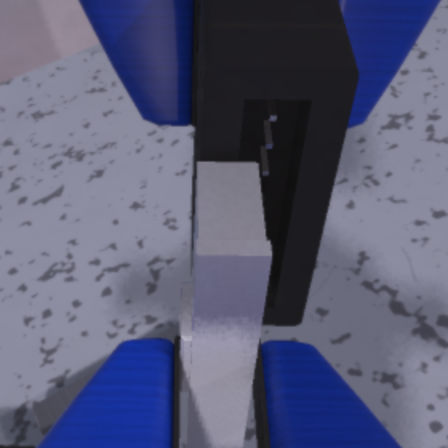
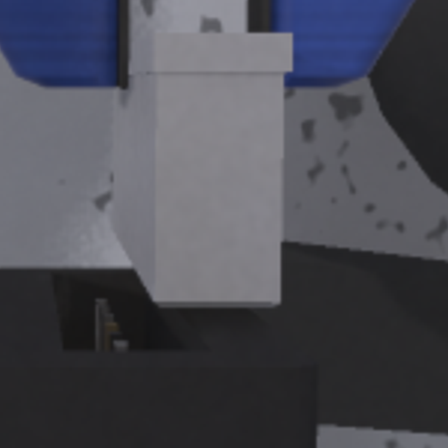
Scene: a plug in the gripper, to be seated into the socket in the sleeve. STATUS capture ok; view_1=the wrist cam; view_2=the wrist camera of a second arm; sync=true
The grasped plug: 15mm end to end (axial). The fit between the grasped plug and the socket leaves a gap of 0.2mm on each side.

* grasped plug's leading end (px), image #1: [218, 268]
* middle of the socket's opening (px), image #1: [261, 218]
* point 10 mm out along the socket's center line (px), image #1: [268, 285]
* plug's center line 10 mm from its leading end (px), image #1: [221, 334]
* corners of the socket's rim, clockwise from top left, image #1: [244, 98], [312, 100], [274, 308], [223, 307]
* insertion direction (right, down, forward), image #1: [0.01, -0.69, 0.73]
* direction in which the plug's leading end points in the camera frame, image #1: [0.01, -0.66, 0.75]
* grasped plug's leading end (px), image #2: [179, 263]
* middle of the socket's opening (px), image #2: [113, 303]
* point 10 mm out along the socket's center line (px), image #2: [114, 139]
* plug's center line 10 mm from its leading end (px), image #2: [181, 113]
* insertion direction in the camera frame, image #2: [0.00, 1.00, 0.05]
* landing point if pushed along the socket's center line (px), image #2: [179, 289]
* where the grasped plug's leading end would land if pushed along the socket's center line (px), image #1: [218, 257]
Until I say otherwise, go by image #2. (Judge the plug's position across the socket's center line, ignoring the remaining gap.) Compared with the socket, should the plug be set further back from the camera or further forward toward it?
Further forward
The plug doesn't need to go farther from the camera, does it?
No, it doesn't.
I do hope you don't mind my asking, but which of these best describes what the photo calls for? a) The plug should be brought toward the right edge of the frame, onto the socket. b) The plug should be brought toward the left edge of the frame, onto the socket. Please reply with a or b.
b
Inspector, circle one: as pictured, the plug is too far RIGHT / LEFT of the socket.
Right
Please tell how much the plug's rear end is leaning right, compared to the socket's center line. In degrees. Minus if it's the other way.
0
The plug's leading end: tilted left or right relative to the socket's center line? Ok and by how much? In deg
0 degrees
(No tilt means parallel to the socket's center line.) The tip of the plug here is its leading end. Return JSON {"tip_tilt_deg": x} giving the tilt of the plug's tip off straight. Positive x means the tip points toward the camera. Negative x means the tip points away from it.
{"tip_tilt_deg": -2}
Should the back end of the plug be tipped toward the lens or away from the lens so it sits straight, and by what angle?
Away from the lens, 2°
